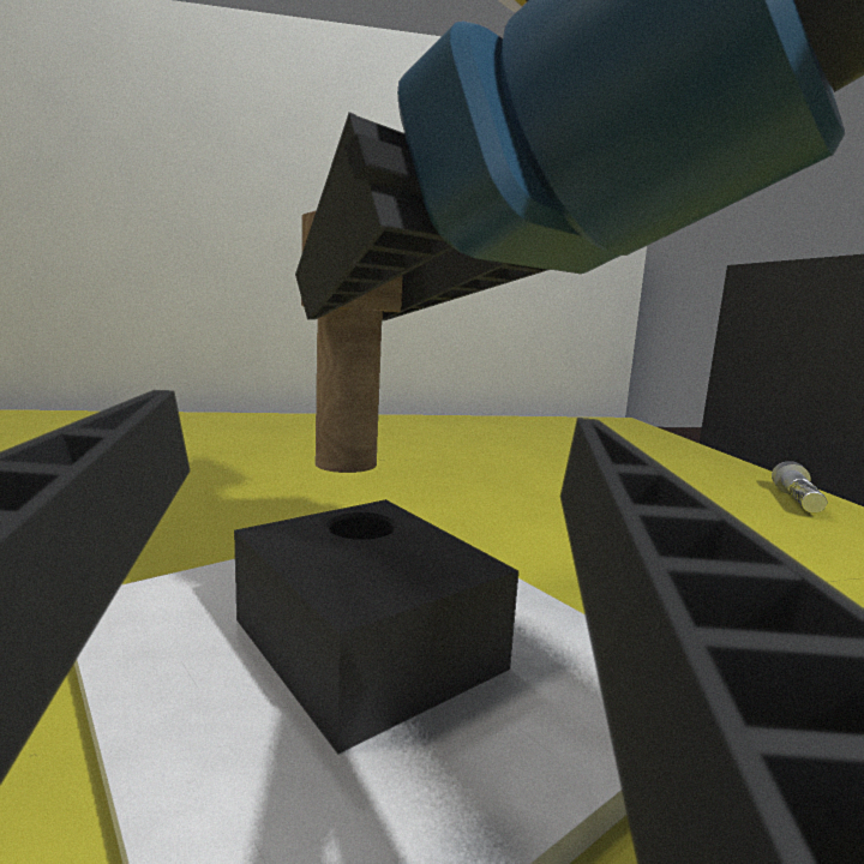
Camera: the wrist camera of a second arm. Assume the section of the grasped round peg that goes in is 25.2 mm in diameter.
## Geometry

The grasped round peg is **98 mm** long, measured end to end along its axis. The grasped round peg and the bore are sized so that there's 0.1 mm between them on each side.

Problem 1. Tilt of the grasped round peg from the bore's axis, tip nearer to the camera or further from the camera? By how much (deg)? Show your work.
If it were straight, the grasped round peg would be seen about 74° from end-on
It's seen about 75° from end-on
Its rear end leans 75 - 74 = 1° further from the camera, so its tip points nearer to the camera
=> 1° nearer

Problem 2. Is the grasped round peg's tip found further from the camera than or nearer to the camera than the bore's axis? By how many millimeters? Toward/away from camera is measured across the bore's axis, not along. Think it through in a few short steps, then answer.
Tip at (346, 464), bore at (361, 525)
Gap along the axis ≈ 20.8 mm
Pushed straight in, it lands at (345, 511)
Its miss has a component of 13.4 px further from the camera
Scale that way ≈ 0.91 px/mm
Offset = 13.4 / 0.91 = 14.7 mm
=> 14.7 mm further

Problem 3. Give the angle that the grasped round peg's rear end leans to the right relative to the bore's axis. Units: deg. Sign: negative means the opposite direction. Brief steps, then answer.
Tip at (346, 464)
50 mm back along its center line: (349, 342)
If it were straight, that would be at (348, 342)
The difference has a component of 1.0 px to the right
At about 2.55 px/mm, that's 1.0 / 2.55 = 0.4 mm
Its rear end leans asin(0.4 / 50) = 0° that way
=> 0
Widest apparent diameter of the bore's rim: 64 px
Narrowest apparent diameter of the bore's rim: 24 px
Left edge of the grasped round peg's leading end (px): (315, 463)
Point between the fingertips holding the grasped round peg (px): (343, 299)
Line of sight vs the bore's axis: 68°
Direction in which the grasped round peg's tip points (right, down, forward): [-0.05, 0.98, 0.20]
